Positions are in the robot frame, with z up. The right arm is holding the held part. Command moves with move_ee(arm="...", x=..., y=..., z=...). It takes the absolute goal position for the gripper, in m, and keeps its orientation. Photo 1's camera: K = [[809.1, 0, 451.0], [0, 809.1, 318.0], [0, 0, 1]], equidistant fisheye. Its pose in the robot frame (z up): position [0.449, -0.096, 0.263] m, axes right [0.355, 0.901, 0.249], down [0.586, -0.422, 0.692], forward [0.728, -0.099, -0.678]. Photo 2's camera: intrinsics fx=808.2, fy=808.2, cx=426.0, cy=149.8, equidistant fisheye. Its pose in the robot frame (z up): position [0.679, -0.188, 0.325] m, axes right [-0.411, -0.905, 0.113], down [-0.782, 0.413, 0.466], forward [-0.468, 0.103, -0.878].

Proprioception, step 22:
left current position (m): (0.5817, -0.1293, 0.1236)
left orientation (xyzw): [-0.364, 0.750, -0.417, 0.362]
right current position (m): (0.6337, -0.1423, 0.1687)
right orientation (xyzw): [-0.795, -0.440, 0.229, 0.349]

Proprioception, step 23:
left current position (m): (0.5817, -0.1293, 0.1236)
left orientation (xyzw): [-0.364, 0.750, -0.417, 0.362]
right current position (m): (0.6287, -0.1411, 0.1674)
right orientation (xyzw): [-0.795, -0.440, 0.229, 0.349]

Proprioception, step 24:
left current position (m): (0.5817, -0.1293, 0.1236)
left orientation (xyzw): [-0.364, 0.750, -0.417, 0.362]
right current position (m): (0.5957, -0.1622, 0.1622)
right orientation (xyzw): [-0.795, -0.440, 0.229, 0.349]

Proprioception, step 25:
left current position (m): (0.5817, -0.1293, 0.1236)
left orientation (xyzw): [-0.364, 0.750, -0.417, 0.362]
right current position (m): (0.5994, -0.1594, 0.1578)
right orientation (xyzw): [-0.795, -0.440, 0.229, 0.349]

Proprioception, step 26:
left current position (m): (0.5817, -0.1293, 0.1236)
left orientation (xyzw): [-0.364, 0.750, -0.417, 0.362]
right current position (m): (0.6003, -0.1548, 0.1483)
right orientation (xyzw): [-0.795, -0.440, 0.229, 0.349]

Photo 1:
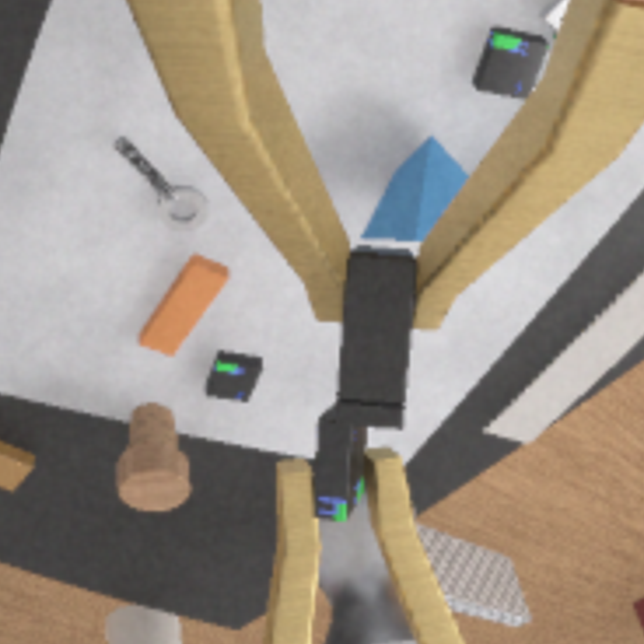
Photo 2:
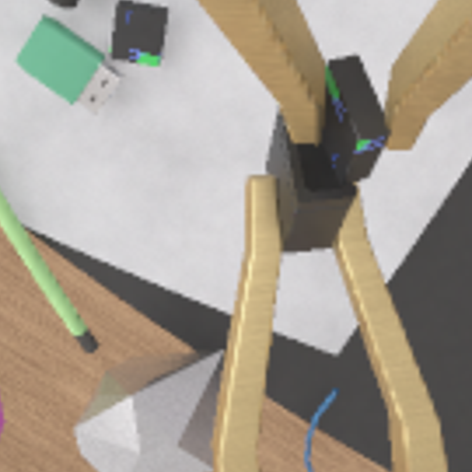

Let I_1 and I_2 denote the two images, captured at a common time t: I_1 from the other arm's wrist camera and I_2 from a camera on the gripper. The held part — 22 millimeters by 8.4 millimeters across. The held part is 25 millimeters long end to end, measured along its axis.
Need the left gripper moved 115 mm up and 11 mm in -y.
move_ee(arm="left", x=0.5817, y=-0.1403, z=0.2386)
